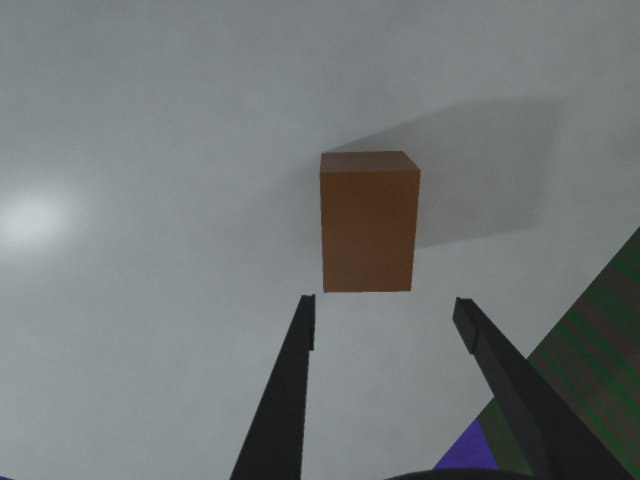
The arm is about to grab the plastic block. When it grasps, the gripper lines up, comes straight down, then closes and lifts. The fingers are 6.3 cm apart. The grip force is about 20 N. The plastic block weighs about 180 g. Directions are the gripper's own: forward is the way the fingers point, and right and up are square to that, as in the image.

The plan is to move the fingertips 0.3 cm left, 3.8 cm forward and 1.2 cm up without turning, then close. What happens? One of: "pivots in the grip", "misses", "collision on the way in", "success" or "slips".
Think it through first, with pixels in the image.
Open fingertips: [311, 246] and [429, 248]
Their height above the table: 6.2 cm
Way in: clear.
Between the pads: nothing. They close 0.9 cm short of it.
Answer: misses

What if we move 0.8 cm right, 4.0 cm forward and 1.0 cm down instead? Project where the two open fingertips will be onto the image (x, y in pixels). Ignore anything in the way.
[331, 280] and [443, 282]

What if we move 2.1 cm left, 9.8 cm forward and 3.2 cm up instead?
[288, 179] and [383, 180]
